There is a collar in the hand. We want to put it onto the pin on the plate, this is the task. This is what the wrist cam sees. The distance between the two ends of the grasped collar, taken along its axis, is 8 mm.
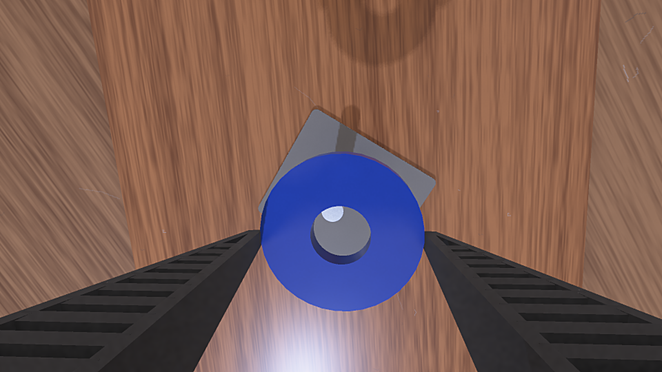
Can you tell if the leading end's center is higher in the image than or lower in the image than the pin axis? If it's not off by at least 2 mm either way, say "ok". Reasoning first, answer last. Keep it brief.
Leading end at [342, 228], pin at [332, 211]
Gap along the axis ≈ 45.9 mm
Pushed straight on, it lands at [344, 199]
Its miss has a component of 12.1 px toward the top of the picture
Scale that way ≈ 2.02 px/mm
Offset = 12.1 / 2.02 = 6.0 mm
Answer: higher
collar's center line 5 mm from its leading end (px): [341, 233]
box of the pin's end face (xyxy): [321, 200, 343, 221]
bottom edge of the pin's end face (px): [332, 221]
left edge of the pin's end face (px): [321, 211]
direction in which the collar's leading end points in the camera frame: [0.10, -0.19, 0.98]
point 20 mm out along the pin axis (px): [329, 223]
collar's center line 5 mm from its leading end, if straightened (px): [341, 233]
